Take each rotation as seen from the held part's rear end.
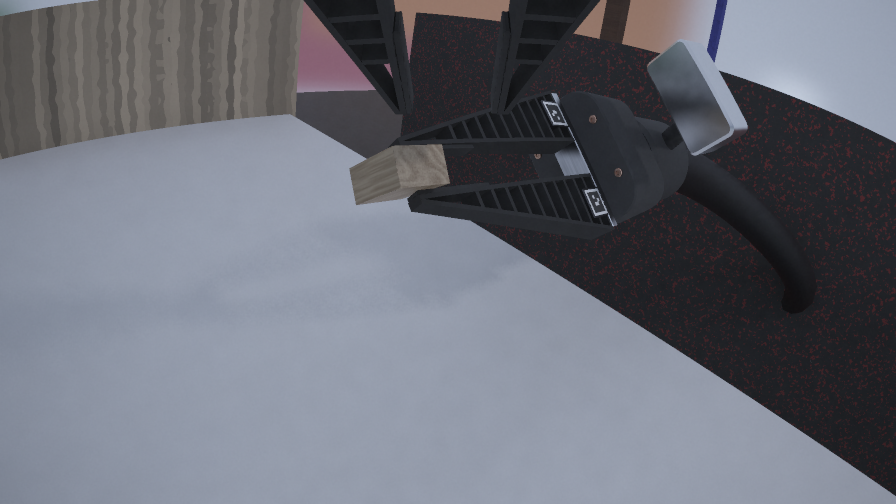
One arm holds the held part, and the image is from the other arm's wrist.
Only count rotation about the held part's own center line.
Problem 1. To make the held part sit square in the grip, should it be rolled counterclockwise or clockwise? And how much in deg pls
14 deg clockwise

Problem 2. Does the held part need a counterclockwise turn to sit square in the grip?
no
